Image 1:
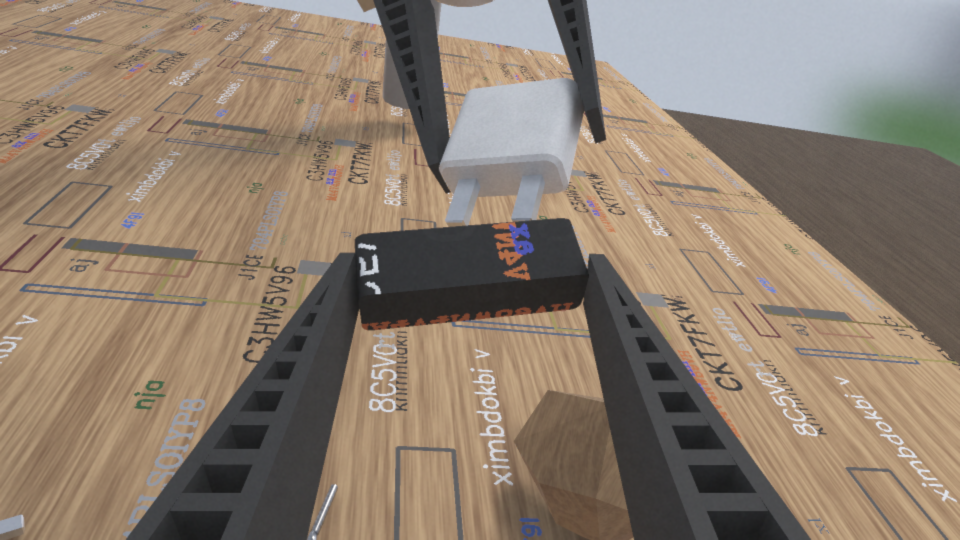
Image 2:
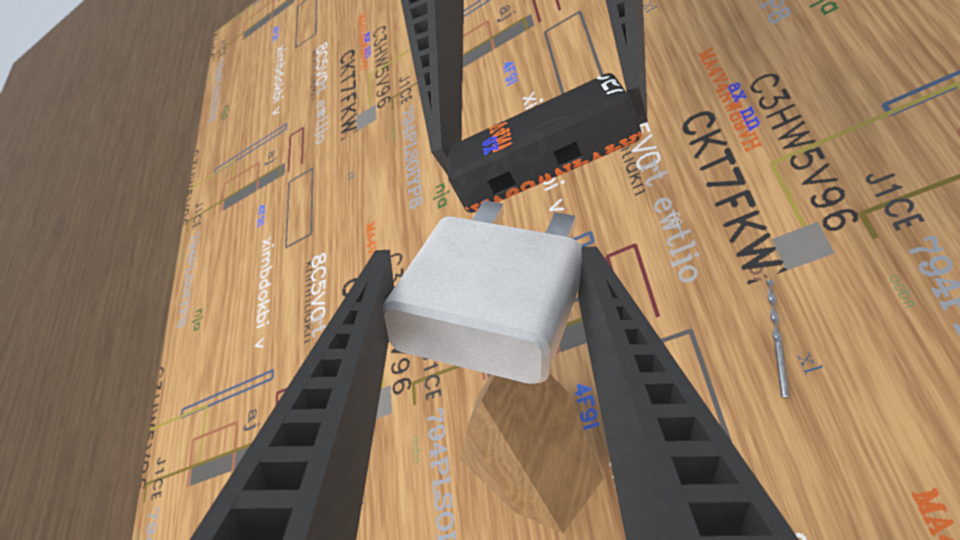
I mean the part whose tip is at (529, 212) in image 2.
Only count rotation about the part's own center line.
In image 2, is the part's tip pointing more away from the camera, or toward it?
away
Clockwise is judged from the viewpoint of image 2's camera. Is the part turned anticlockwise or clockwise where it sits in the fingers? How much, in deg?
anticlockwise, 1 deg
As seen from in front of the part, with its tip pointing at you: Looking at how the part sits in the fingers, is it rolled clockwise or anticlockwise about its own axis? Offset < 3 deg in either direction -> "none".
none
